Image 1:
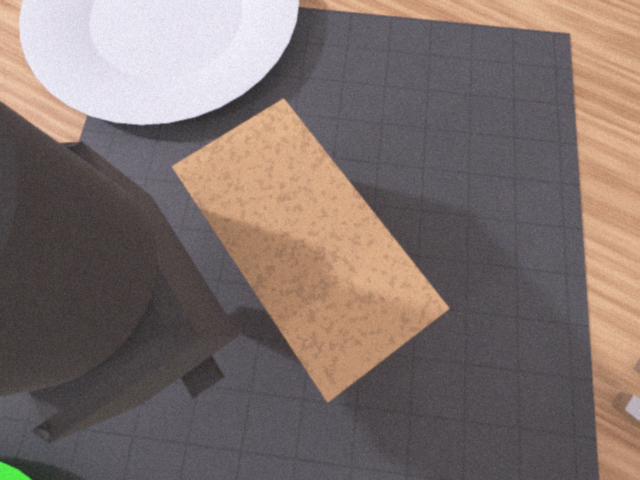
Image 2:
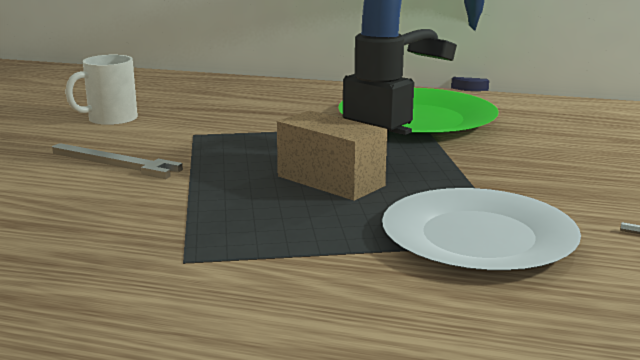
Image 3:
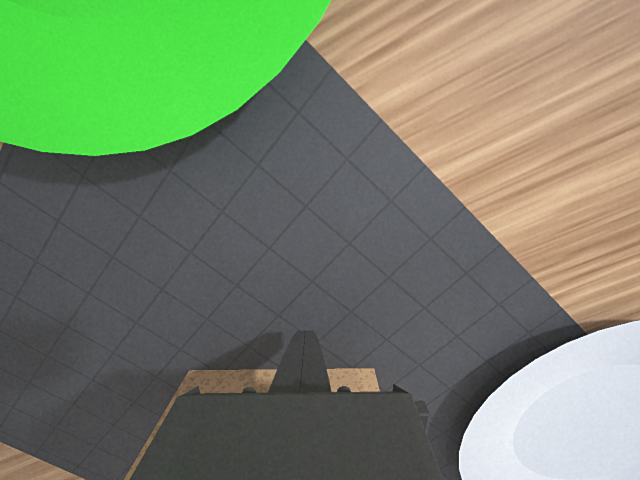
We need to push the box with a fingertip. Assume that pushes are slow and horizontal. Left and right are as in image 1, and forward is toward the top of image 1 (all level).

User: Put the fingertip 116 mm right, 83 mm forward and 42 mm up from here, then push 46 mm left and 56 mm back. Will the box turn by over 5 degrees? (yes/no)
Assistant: no
